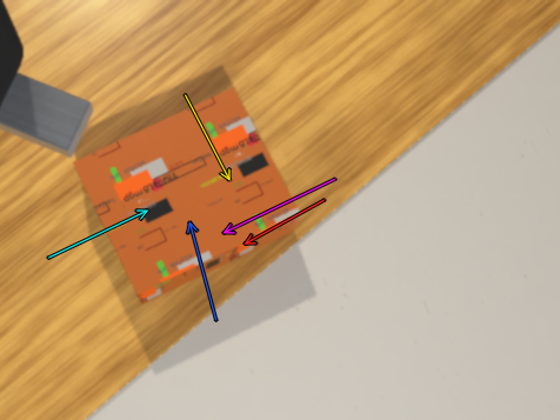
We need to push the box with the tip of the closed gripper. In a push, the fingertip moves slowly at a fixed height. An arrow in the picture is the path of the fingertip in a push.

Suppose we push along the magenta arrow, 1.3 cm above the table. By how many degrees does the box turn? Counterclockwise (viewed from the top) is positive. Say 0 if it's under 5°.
-22

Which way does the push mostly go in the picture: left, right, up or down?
left

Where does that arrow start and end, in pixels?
From [335, 179] to [224, 232]
